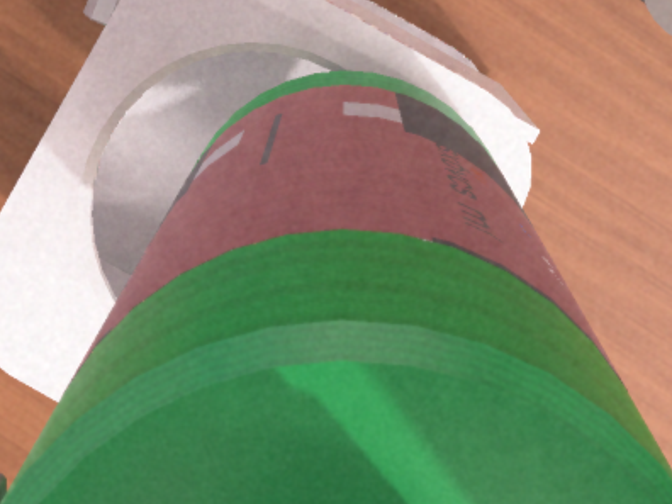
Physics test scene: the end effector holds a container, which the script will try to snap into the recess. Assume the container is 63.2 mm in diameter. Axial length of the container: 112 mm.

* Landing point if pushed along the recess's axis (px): (346, 225)
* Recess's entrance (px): (252, 217)
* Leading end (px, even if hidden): (346, 233)
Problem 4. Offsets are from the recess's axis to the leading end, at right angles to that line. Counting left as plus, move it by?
18.3 mm
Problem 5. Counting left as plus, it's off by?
-18.3 mm
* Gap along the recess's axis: 0.42 cm
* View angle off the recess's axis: 21.1°
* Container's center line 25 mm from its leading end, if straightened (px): (346, 293)
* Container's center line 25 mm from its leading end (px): (346, 293)
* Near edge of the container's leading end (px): (368, 80)
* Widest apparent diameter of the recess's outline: 330 px
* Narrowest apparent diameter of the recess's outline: 327 px
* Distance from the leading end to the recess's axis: 1.84 cm
